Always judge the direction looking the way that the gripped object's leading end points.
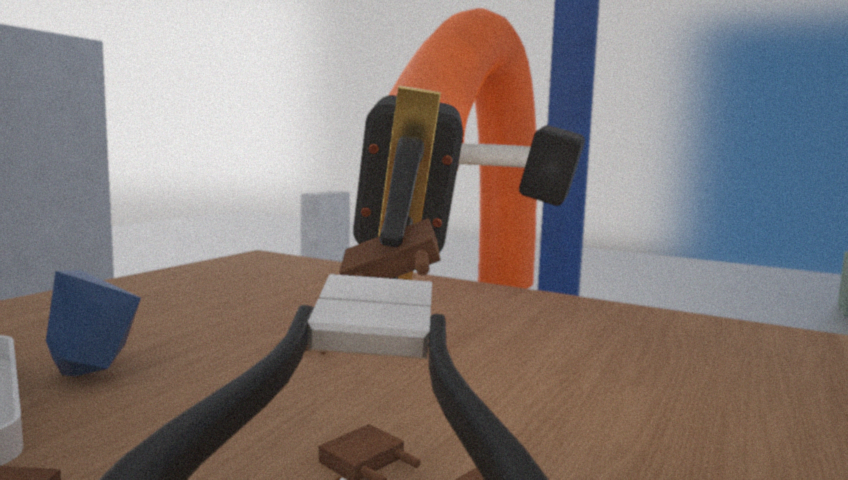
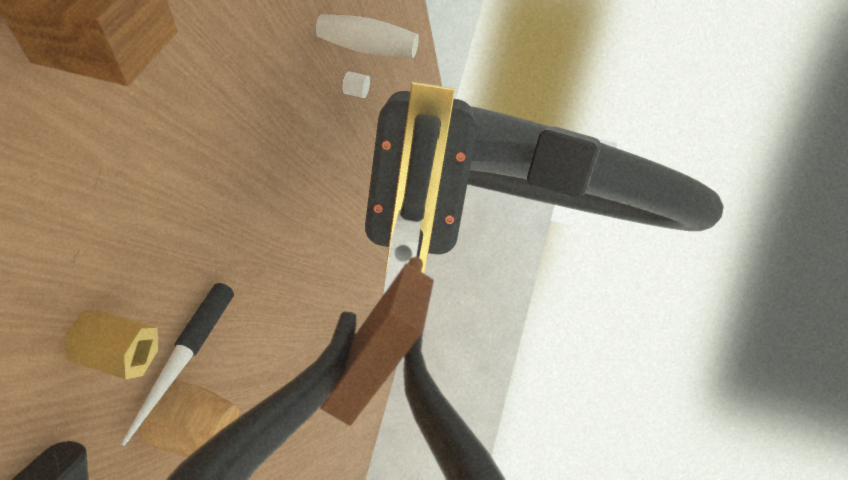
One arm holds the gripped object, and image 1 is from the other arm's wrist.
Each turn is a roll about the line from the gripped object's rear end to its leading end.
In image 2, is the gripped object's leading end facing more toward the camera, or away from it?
away
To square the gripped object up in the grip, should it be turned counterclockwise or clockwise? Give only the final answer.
counterclockwise
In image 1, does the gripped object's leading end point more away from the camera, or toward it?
toward
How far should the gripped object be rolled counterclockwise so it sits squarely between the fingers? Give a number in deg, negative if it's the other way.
29
